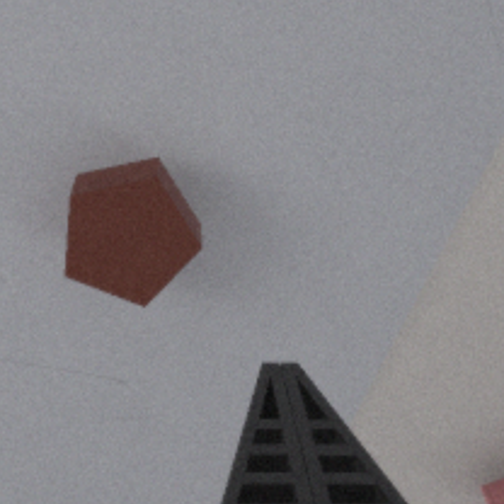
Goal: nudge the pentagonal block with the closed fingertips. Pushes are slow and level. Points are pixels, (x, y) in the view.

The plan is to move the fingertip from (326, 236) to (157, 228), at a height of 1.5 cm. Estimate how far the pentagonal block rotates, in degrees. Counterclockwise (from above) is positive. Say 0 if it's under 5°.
0
